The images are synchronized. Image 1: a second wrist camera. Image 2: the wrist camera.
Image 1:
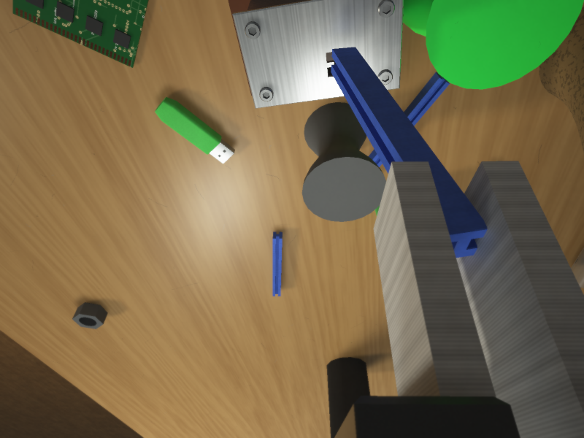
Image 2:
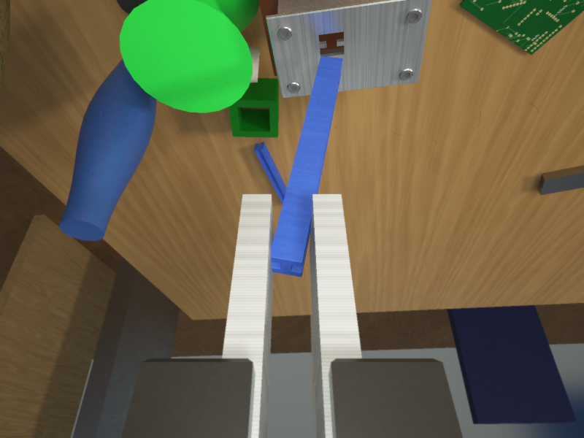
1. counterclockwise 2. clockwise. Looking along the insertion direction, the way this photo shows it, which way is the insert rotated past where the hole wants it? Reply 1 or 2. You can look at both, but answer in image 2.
2
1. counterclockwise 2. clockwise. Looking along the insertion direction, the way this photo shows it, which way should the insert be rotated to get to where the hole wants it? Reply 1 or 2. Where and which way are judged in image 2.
1
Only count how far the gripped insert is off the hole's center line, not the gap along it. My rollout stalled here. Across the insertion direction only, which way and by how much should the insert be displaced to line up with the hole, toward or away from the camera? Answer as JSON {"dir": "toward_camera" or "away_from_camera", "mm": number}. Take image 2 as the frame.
{"dir": "toward_camera", "mm": 3.9}
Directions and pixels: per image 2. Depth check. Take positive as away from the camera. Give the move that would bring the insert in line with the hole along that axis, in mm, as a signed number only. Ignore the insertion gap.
-3.9
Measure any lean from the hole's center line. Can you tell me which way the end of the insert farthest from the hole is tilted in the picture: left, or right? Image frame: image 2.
Left
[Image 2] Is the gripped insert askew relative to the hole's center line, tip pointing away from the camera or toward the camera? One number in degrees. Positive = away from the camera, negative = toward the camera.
4
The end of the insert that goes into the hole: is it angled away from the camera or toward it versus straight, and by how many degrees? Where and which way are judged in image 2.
Away from the camera, 4°
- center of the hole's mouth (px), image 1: (339, 63)
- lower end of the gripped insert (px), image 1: (342, 59)
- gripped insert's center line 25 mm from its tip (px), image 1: (366, 96)
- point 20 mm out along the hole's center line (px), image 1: (344, 89)
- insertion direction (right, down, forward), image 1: [0.01, -0.70, 0.72]
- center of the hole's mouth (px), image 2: (331, 44)
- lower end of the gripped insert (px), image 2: (330, 66)
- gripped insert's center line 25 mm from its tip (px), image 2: (320, 113)
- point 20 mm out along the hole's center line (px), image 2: (335, 81)
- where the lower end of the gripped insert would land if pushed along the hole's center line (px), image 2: (329, 55)
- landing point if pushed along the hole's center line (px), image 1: (341, 51)
